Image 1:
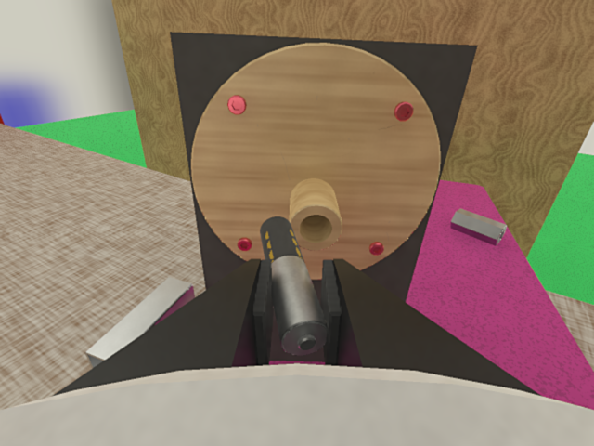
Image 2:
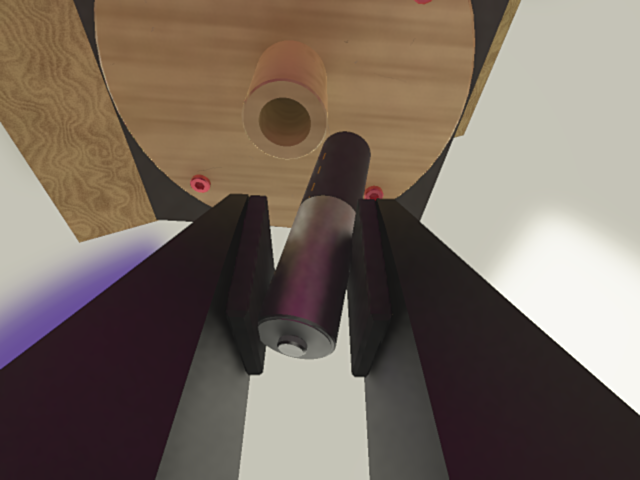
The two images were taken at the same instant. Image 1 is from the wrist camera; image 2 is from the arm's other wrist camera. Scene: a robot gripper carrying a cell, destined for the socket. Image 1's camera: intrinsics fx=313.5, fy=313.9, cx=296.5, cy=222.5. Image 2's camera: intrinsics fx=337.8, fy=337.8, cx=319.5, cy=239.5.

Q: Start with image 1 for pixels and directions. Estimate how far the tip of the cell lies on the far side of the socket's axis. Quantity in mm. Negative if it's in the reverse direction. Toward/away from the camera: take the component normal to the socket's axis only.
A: -3.1

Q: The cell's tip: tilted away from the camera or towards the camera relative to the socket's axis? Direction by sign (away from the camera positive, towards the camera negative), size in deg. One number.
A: -1

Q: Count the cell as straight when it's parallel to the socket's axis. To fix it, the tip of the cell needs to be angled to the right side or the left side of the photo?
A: It needs to be angled to the right side.

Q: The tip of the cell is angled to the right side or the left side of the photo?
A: It is angled to the left side.
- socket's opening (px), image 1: (315, 229)
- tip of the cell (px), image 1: (275, 230)
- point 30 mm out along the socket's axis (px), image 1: (321, 287)
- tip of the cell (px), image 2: (346, 153)
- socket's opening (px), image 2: (284, 123)
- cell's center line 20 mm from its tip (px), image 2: (329, 214)
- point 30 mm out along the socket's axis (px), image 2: (270, 218)
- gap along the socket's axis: 5.9 mm
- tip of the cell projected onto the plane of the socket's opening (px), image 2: (344, 138)
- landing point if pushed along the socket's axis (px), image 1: (276, 221)

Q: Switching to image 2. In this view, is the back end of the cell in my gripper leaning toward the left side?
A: Yes

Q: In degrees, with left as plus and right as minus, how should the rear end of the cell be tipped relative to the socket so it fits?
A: -11°
